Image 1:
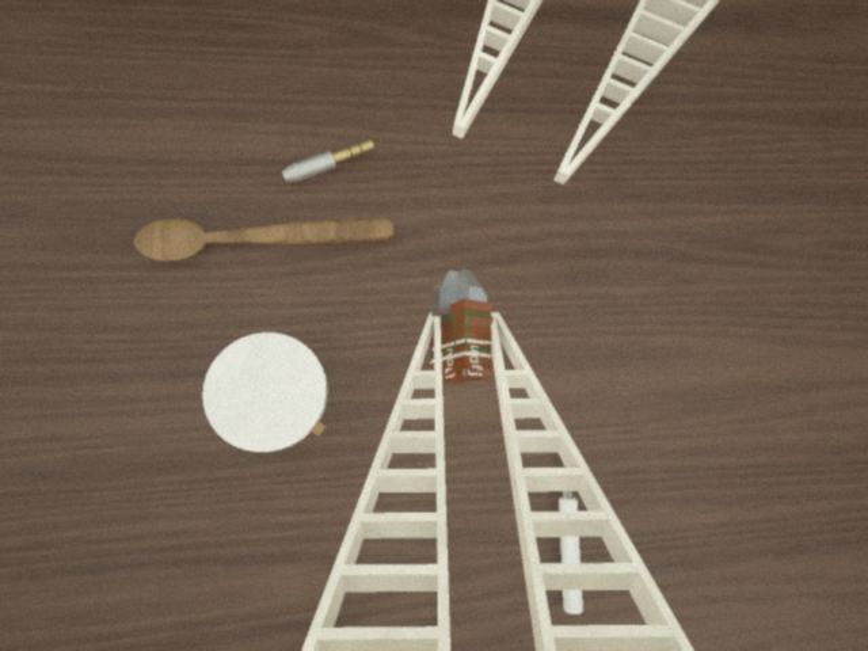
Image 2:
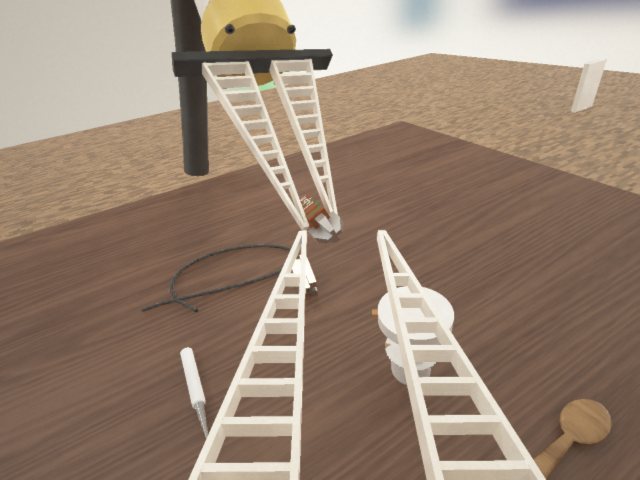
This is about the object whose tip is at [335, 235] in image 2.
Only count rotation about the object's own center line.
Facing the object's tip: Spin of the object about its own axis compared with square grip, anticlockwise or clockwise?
anticlockwise
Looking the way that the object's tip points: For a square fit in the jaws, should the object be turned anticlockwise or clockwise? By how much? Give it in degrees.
31° anticlockwise
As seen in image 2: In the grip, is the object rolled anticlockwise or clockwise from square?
anticlockwise
